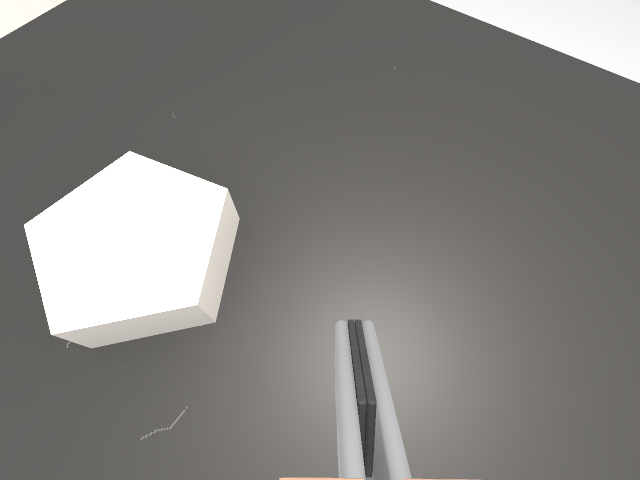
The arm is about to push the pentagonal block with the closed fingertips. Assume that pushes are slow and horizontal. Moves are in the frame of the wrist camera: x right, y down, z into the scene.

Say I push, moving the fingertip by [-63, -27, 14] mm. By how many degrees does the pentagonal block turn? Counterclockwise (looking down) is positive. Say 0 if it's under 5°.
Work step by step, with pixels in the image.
The push goes from [353, 349] to [179, 266].
In the image, it goes mostly left.
The center of mass is at [141, 248].
The push's line passes through the center of mass.
Pushing left, through the center of mass, slides it with almost no turn.
Answer: 0
